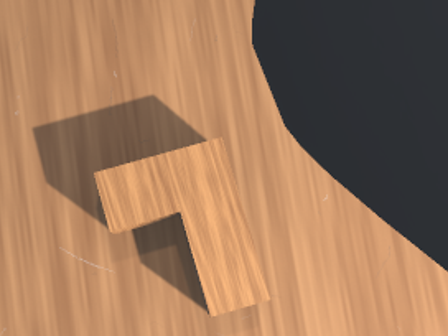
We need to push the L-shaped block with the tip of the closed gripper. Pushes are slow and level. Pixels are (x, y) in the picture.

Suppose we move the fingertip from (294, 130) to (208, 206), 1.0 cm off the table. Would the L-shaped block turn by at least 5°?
No.
